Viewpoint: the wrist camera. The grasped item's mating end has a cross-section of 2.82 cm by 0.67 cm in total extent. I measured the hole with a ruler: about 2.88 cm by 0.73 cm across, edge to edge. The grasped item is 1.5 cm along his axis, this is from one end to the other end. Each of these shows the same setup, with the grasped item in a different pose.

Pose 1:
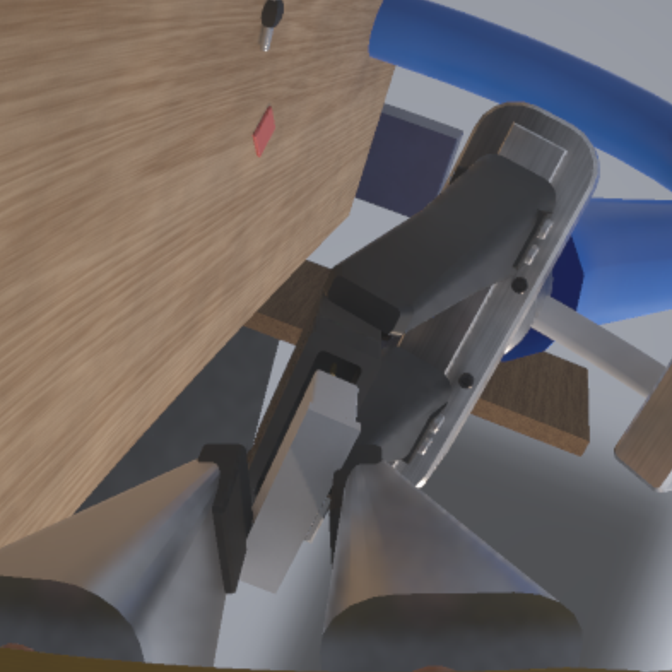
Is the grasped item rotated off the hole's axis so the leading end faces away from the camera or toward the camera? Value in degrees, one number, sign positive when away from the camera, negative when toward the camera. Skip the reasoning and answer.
0
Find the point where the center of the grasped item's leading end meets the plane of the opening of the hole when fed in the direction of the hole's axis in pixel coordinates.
[304, 434]

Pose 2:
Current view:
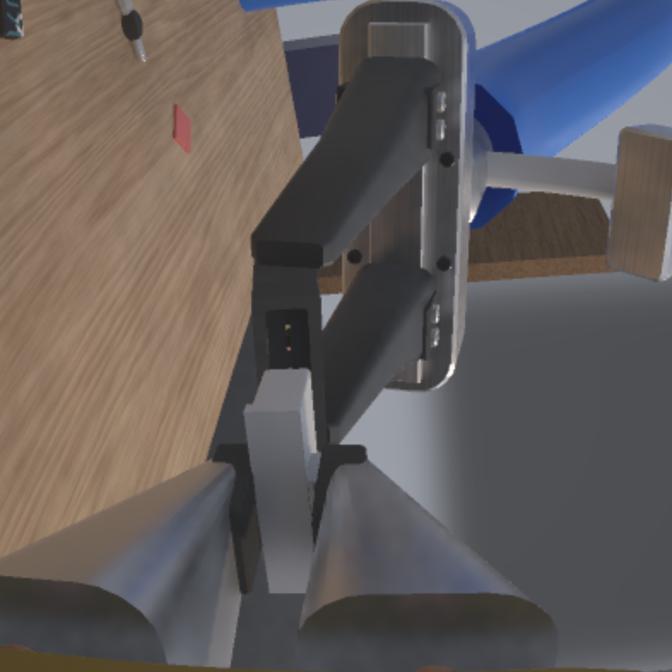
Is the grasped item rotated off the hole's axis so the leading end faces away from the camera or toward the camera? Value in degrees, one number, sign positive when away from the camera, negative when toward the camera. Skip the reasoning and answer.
4
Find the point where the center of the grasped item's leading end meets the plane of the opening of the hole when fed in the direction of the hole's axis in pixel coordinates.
[291, 385]
